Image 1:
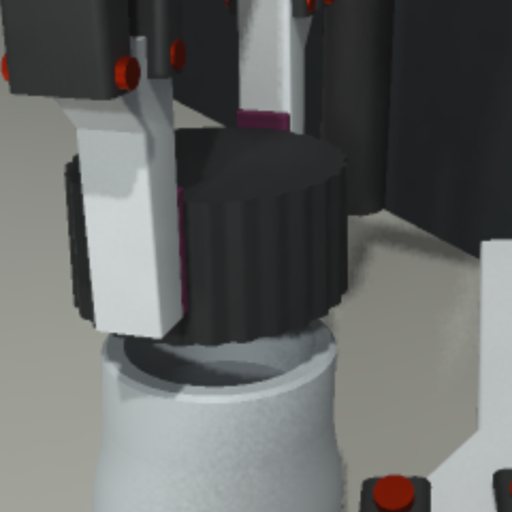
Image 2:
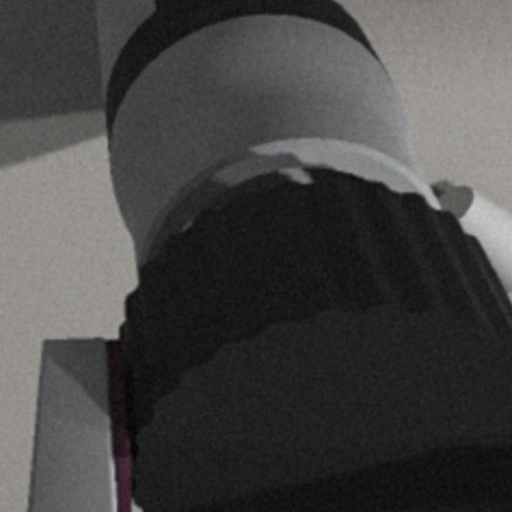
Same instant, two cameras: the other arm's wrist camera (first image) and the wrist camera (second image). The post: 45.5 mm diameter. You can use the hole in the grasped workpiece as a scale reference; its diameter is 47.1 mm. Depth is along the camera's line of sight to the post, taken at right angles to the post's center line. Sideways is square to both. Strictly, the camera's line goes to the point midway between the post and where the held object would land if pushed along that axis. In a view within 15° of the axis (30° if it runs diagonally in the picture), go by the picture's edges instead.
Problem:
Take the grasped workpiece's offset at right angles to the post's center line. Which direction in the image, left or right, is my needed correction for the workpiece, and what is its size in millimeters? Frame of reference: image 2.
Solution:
Right, 1 mm

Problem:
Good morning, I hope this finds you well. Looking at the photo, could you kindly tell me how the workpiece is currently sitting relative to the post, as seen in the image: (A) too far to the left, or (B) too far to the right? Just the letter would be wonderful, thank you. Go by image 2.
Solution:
A

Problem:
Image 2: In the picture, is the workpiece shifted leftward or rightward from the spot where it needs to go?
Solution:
It's shifted leftward.

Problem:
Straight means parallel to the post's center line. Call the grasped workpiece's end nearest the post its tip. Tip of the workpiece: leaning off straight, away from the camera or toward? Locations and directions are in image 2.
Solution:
Toward

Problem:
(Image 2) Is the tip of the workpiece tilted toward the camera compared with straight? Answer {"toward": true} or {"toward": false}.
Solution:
{"toward": true}

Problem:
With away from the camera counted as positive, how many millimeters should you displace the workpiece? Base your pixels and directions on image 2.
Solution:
-2 mm

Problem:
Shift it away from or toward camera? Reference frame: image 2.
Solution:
Toward

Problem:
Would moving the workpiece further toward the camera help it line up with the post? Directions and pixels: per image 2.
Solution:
Yes
